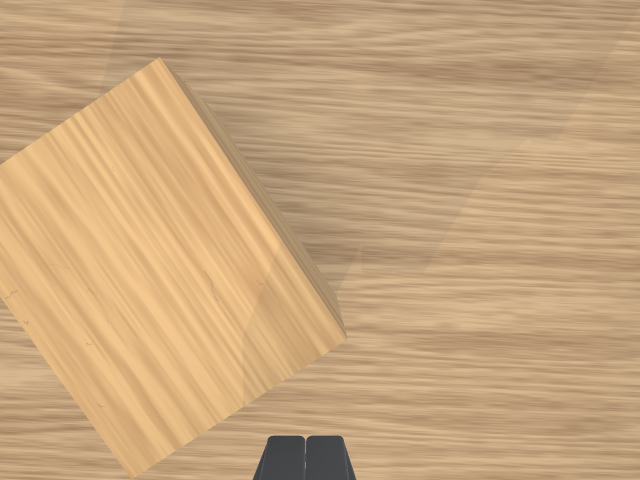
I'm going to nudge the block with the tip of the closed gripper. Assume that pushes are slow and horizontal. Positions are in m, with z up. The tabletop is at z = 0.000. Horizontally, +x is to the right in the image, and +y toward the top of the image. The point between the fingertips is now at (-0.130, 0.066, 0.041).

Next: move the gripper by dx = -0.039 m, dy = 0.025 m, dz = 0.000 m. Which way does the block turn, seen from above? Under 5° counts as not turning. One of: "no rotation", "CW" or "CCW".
CW

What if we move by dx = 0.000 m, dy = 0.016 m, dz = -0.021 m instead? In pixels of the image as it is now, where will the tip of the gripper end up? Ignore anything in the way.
(306, 381)
